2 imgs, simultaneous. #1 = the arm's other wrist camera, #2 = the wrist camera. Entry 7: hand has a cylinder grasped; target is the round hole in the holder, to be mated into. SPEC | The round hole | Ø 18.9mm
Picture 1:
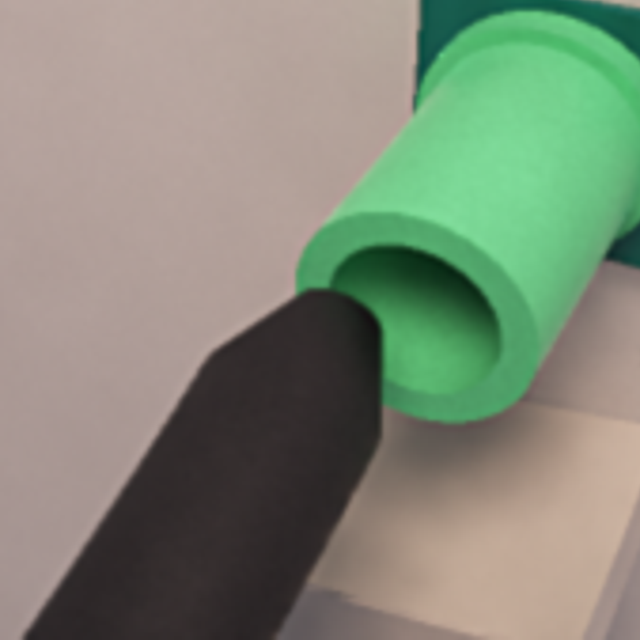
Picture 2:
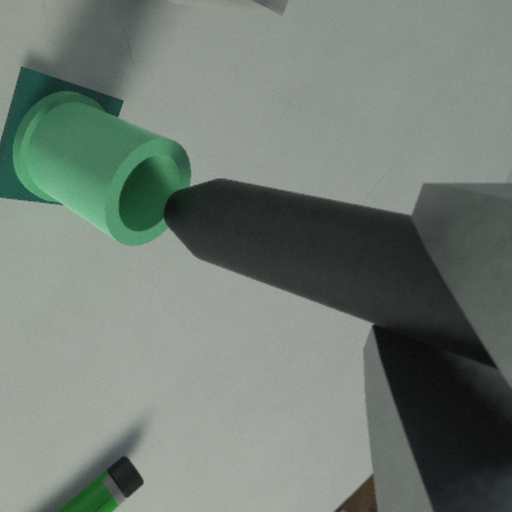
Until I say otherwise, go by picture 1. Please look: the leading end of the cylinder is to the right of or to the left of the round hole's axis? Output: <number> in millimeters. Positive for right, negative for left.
-6.0
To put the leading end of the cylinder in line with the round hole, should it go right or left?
right
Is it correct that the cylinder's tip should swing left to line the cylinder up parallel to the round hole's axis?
no
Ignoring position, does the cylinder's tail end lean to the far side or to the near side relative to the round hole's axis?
far side
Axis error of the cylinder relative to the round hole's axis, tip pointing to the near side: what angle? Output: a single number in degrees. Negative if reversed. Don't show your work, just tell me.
8
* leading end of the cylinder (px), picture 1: [337, 320]
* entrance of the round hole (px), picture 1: [413, 321]
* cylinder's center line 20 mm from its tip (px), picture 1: [247, 479]
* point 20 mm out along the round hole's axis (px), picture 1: [316, 450]
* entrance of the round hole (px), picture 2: [150, 194]
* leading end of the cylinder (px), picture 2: [178, 209]
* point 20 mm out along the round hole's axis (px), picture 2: [216, 229]
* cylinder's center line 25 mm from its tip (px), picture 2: [270, 235]
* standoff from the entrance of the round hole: 4.8 mm
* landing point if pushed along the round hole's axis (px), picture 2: [164, 202]
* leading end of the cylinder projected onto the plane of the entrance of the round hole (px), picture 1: [359, 292]
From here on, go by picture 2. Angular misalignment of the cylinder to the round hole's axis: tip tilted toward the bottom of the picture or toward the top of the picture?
down
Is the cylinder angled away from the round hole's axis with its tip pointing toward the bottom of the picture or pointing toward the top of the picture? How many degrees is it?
down, 9 degrees
